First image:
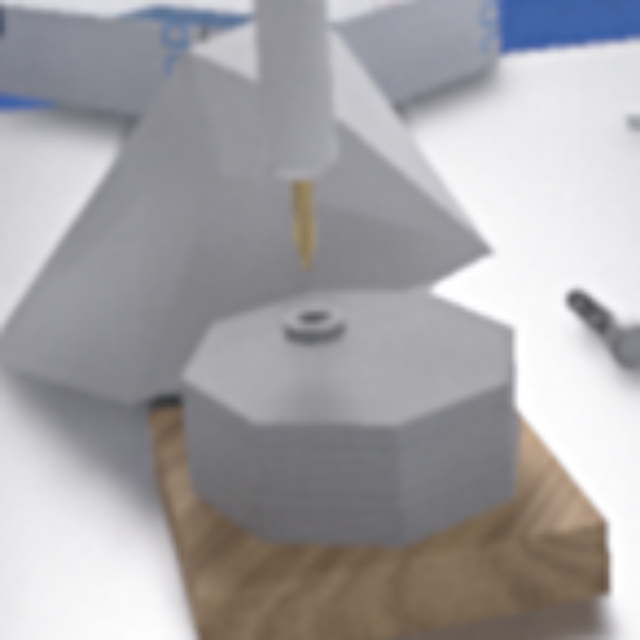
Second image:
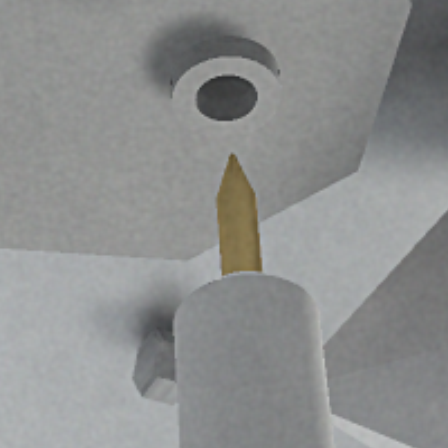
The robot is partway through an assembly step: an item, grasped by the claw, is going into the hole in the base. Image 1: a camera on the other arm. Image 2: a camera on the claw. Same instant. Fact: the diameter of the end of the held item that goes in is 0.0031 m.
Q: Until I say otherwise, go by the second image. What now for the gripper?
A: It's lined up and straight, so guide it straight in.
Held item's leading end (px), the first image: [307, 271]
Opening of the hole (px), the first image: [313, 317]
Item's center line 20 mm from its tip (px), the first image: [298, 137]
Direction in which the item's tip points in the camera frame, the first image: [0.06, 0.98, 0.18]
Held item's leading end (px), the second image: [232, 155]
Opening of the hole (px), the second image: [226, 98]
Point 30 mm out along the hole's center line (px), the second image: [248, 389]
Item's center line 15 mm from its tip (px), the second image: [244, 301]
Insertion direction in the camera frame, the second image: [0.00, -0.80, 0.60]
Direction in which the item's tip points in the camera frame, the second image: [-0.01, -0.81, 0.59]
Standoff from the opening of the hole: 7.2 mm
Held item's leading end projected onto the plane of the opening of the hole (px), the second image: [227, 93]
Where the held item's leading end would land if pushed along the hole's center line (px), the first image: [310, 318]
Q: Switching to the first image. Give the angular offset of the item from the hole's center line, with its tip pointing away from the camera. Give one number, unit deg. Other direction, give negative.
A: -1
